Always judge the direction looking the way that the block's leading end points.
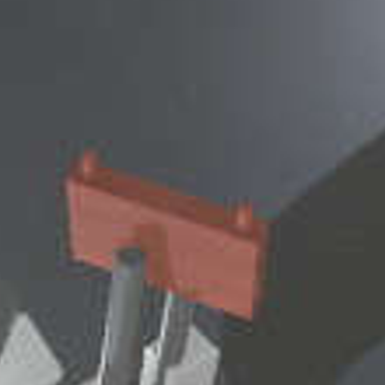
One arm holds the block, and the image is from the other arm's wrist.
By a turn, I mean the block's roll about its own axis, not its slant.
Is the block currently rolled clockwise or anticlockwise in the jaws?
Clockwise
